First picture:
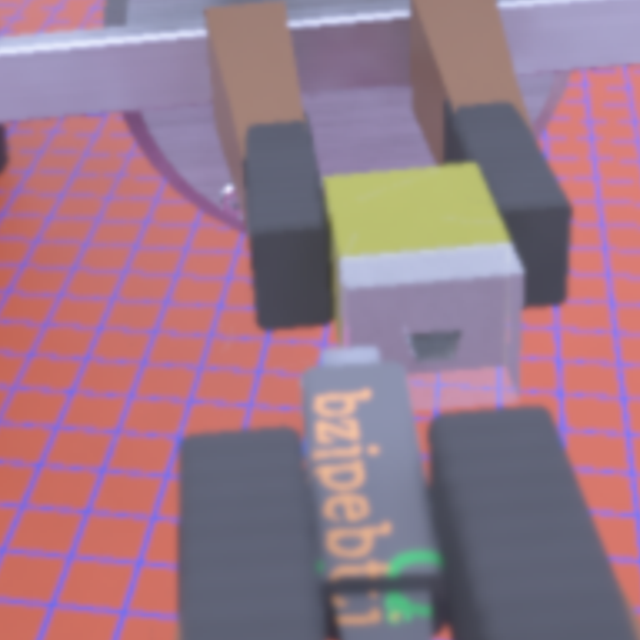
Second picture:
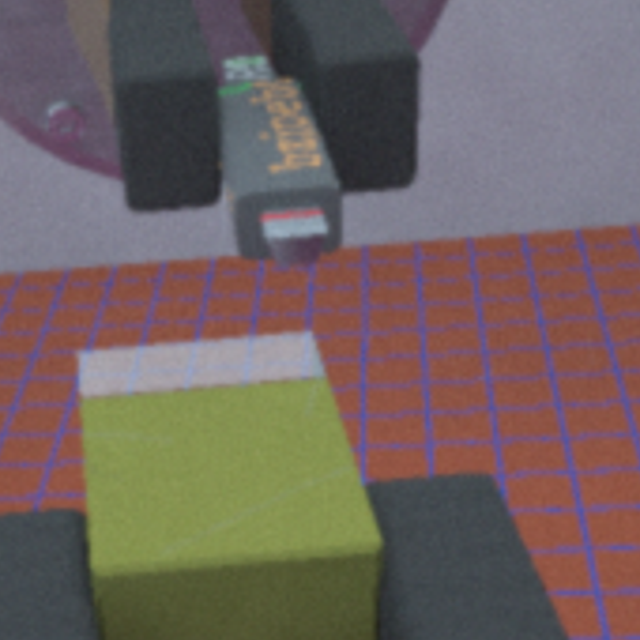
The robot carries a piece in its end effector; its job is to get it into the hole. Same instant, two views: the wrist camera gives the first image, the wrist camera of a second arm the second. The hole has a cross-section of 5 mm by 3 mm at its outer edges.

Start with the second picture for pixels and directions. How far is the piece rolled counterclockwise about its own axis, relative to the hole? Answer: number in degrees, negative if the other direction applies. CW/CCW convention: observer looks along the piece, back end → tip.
-1

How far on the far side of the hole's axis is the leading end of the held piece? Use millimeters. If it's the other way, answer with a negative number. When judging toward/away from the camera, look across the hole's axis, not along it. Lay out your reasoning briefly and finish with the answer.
The second picture: tip at [297, 250], hole at [198, 428]
The first picture: tip at [349, 360], hole at [434, 346]
Let g be the gap along the axis, d the offset away from the second picture's camera, and s the offset to the right in the second picture
s ≈ 9.6 mm
In the second picture it looks 11.2 mm out along the axis: 0.52 g - 0.85 d + 0.07 s = 11.2
In the first picture it looks -0.8 mm out along the axis: 0.53 g + 0.77 d - 0.36 s = -0.8
Solving: g = 12.2 mm, d = -4.9 mm
Final answer: -4.9

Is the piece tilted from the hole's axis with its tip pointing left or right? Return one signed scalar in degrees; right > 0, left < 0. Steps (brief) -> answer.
Tip at [297, 250]
30 mm back along its center line: [255, 108]
If it were straight, that would be at [246, 106]
The difference has a component of 8.6 px right
At about 11.61 px/mm, that's 8.6 / 11.61 = 0.7 mm
Its back end leans asin(0.7 / 30) = 1° that way, so its tip points left
Final answer: -1

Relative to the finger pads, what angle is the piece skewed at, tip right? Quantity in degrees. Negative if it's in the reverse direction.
-2

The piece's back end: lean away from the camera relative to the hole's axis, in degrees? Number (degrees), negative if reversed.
1

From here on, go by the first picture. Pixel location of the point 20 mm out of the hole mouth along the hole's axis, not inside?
[473, 480]

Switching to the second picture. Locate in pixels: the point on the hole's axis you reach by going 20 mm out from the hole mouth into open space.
[174, 296]

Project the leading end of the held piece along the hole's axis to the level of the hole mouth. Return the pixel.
[324, 328]

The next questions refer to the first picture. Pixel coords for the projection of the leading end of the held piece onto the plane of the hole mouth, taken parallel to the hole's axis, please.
[335, 288]

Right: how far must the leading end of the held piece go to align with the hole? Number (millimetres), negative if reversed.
7.1

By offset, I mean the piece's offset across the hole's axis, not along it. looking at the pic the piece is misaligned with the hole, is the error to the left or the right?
to the left

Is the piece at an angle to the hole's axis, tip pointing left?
no
